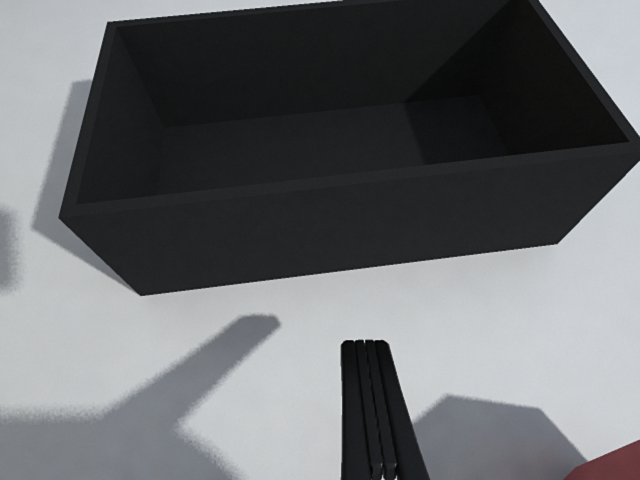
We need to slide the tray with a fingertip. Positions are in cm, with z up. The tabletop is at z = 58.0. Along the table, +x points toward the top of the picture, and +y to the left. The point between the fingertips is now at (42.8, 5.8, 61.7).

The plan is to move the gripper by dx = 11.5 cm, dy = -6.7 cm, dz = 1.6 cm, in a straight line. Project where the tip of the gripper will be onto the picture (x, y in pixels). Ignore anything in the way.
(527, 28)

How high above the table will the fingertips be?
5.4 cm

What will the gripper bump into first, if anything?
The tray

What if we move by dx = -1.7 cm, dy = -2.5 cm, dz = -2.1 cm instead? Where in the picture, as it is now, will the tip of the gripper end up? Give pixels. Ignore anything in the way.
(446, 422)

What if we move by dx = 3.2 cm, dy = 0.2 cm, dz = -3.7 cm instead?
(346, 289)

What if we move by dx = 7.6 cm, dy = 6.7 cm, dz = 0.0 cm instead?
(172, 140)

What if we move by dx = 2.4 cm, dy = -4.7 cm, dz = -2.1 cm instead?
(492, 291)

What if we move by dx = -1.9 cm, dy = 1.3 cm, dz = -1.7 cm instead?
(318, 430)
